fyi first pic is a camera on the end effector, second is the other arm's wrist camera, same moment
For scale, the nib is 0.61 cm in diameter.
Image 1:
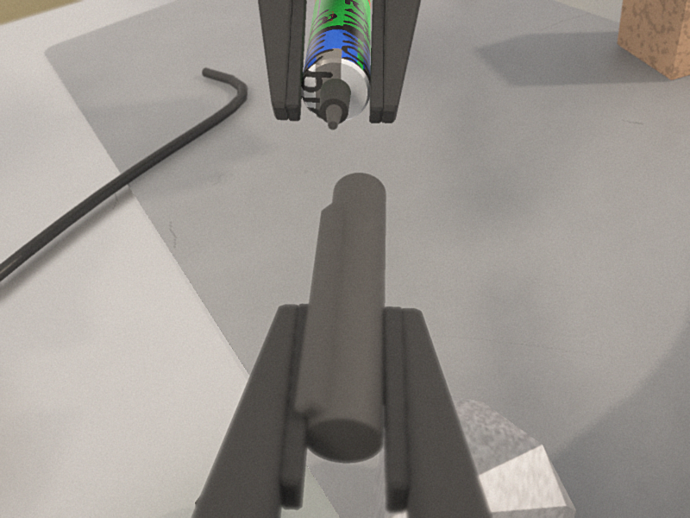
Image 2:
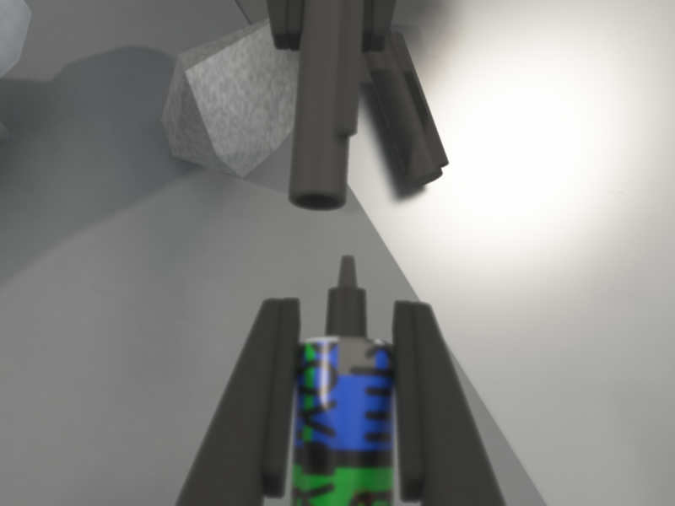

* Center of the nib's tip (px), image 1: x=332, y=125
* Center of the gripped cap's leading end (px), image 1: x=359, y=193
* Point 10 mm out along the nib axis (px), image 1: x=330, y=155
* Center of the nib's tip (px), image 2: x=348, y=256
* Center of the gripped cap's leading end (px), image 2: x=317, y=202
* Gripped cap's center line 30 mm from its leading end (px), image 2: x=327, y=38
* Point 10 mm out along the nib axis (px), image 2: x=349, y=192
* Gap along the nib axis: 10.8 mm
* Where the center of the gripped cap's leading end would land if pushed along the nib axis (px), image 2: x=314, y=267
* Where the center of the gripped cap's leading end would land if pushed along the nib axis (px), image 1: x=360, y=160

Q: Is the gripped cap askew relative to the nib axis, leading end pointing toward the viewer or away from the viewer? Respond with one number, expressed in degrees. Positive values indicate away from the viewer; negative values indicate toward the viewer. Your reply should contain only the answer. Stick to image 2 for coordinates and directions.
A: 0

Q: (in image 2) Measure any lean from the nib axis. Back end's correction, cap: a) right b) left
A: b

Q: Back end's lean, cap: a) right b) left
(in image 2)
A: a

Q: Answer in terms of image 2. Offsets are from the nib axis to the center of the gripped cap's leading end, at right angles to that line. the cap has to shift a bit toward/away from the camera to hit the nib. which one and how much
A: toward, 7.3 mm

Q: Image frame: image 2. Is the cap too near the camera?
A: No

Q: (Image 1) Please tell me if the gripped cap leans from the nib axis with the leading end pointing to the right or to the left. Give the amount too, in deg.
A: Right, 2°
